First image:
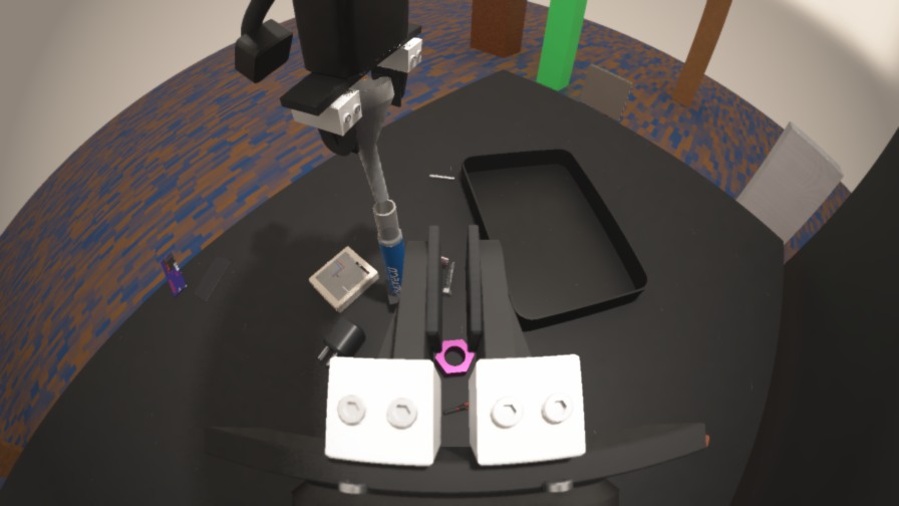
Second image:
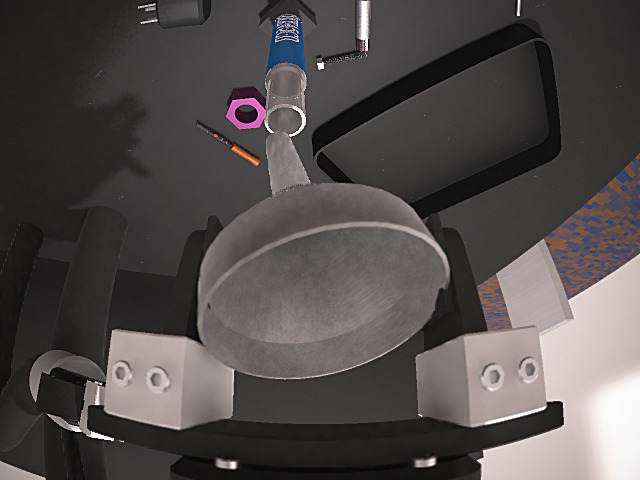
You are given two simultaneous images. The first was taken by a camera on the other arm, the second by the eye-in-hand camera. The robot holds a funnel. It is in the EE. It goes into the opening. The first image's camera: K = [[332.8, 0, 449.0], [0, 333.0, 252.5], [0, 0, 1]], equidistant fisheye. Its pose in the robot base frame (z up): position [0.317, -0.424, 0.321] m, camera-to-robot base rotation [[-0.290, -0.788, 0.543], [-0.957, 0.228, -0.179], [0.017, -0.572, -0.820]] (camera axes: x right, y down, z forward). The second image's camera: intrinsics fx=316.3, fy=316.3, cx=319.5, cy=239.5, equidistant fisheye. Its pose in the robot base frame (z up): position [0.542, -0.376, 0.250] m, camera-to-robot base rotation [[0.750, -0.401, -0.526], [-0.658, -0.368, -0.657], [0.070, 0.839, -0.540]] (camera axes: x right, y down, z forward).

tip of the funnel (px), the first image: (381, 198)
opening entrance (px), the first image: (384, 207)
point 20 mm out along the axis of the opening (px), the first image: (380, 187)
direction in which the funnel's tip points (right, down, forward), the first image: [0.14, 0.75, 0.65]
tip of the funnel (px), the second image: (278, 142)
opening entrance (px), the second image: (285, 121)
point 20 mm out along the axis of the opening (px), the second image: (284, 153)
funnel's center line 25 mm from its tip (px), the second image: (287, 175)
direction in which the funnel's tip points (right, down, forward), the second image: [-0.22, -0.66, 0.72]
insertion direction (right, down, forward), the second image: [-0.07, -0.84, 0.54]
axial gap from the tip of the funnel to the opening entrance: 12 mm
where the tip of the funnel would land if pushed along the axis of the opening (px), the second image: (279, 125)
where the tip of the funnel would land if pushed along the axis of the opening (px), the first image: (384, 209)
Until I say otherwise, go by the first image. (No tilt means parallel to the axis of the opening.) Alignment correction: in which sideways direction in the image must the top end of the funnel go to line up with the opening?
Right
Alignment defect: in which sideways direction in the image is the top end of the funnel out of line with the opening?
Left
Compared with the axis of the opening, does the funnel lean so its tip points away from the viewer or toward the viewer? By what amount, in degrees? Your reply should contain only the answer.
16.2° toward
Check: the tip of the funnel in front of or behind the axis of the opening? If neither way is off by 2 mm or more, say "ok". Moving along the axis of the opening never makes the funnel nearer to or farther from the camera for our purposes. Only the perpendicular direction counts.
in front
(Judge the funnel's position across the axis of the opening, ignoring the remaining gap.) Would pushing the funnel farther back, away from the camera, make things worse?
No
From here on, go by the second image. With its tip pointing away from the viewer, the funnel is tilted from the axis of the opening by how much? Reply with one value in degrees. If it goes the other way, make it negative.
+15.2
